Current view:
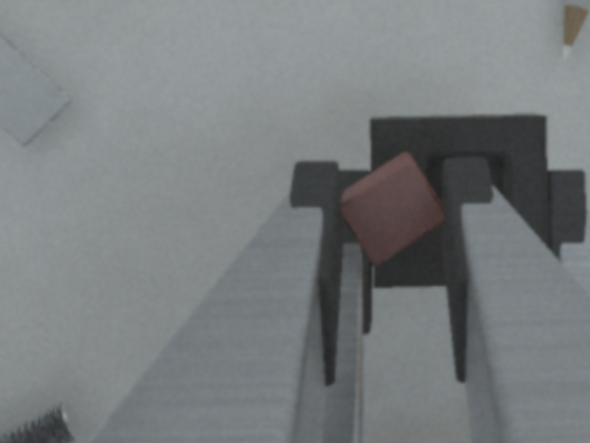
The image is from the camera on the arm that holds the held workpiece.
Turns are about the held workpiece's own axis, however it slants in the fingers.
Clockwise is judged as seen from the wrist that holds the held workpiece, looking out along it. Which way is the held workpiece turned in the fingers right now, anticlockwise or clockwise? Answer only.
Anticlockwise
